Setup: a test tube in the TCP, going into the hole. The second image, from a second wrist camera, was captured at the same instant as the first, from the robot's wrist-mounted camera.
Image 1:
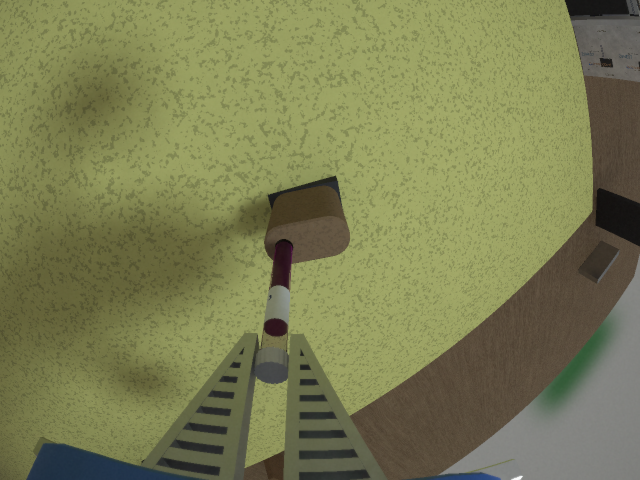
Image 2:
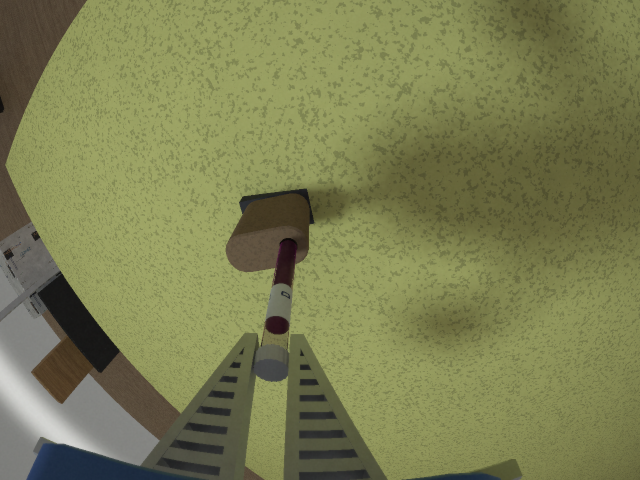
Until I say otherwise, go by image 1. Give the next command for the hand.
It's lined up and straight, so slide it straight in.
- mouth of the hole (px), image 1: (284, 247)
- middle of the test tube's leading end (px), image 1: (284, 248)
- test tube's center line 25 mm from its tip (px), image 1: (281, 274)
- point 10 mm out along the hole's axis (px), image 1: (283, 256)
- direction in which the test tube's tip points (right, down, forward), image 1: [-0.05, -0.44, 0.90]
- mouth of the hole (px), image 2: (288, 246)
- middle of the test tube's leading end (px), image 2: (288, 247)
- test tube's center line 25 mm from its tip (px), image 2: (284, 272)
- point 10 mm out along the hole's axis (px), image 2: (287, 255)
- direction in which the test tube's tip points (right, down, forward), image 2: [-0.02, -0.44, 0.90]
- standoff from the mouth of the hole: 1.1 mm
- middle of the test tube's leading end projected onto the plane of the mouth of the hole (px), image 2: (288, 246)
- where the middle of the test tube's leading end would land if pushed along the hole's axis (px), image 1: (284, 247)
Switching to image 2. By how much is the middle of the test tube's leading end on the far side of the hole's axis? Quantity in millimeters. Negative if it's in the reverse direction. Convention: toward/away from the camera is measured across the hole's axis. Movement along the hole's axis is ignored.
0.0
